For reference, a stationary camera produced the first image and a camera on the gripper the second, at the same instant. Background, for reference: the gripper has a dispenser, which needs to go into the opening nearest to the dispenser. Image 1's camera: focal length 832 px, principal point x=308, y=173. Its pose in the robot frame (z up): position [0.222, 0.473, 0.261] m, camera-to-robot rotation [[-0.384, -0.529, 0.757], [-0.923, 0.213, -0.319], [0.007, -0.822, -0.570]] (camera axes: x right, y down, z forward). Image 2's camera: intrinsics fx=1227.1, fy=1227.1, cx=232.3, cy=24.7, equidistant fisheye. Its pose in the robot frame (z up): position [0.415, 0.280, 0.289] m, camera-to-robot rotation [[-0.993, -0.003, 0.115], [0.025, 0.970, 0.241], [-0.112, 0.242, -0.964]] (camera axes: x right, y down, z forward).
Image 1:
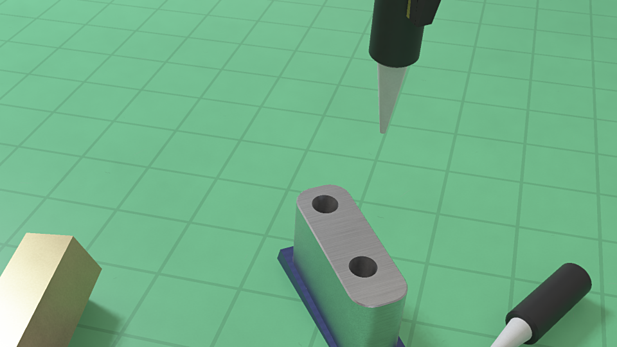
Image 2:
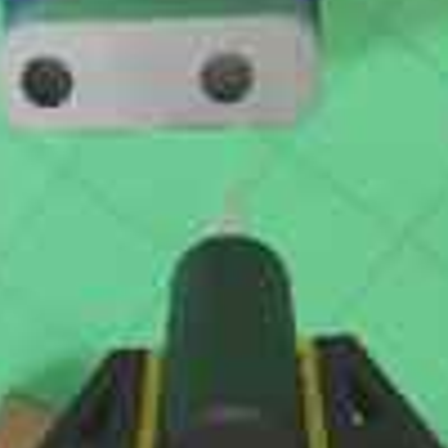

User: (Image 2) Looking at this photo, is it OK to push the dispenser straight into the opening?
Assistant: Yes. It's lined up and straight, so guide it straight in.

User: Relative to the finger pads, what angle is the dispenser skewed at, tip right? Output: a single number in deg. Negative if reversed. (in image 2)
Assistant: -1
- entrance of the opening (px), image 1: x=363, y=266
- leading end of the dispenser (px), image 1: x=382, y=131
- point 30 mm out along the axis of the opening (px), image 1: x=370, y=212
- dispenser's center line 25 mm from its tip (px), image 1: x=391, y=71
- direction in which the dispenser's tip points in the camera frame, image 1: [-0.05, 0.75, 0.66]
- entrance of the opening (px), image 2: x=226, y=78
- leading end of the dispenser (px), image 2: x=229, y=199
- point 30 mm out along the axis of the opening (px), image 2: x=227, y=122
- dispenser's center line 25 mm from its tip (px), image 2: x=230, y=266
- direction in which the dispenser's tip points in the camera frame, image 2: [-0.01, -0.24, 0.97]
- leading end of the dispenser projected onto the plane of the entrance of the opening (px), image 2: x=227, y=77
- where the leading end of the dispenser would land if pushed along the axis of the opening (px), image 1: x=363, y=266
